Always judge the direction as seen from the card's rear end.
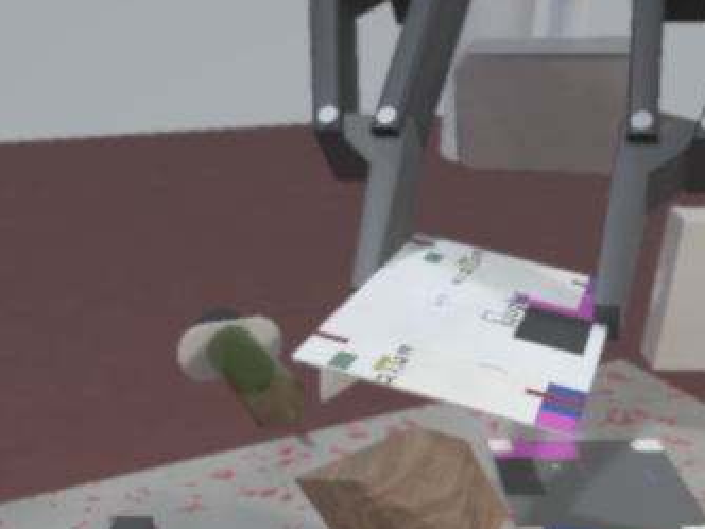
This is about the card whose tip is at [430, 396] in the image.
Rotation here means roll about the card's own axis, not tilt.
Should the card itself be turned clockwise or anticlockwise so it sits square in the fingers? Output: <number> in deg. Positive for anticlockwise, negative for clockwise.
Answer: -11
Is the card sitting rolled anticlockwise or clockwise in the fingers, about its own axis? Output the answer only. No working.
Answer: anticlockwise
